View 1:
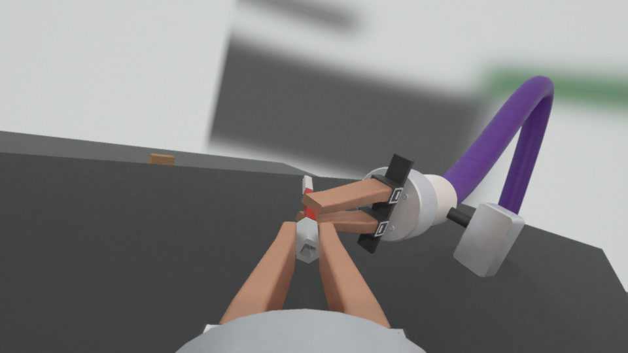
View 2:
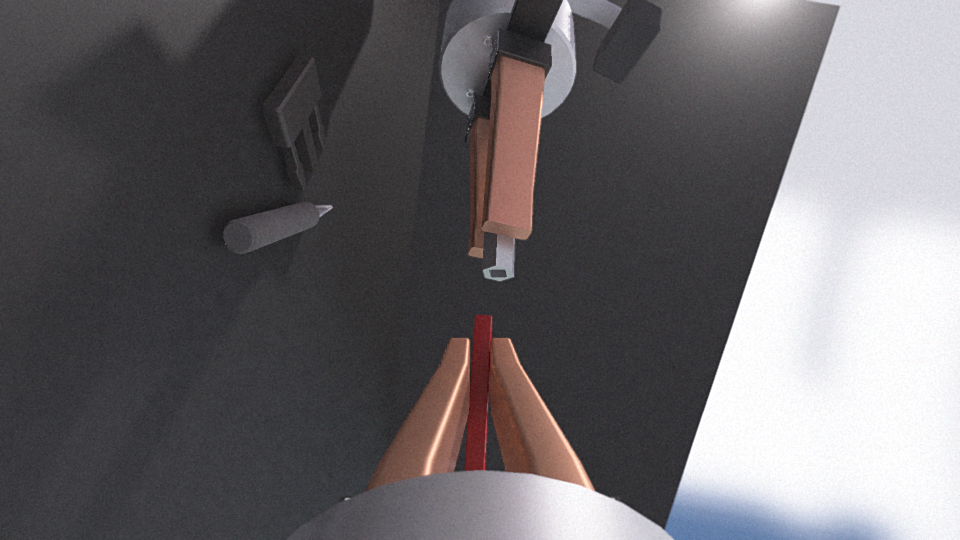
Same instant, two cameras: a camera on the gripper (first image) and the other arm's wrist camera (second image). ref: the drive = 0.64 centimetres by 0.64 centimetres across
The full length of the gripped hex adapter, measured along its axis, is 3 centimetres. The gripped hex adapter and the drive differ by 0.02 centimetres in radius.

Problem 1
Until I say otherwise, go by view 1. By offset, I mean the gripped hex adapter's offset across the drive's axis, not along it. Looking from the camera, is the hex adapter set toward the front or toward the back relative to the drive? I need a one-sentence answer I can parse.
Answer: It is set toward the front.
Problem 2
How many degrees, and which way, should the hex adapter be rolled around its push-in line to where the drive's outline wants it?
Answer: 5° counterclockwise.
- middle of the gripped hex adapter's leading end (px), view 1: (306,227)
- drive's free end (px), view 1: (309,222)
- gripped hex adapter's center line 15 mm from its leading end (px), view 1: (307,238)
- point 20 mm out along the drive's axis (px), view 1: (310,234)
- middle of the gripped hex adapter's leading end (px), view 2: (498,273)
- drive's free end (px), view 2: (483,318)
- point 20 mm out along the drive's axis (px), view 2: (486,272)
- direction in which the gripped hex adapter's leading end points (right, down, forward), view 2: [-0.06, 0.88, -0.48]
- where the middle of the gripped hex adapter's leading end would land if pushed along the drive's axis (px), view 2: (495,323)
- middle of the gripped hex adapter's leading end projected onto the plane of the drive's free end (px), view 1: (306,214)
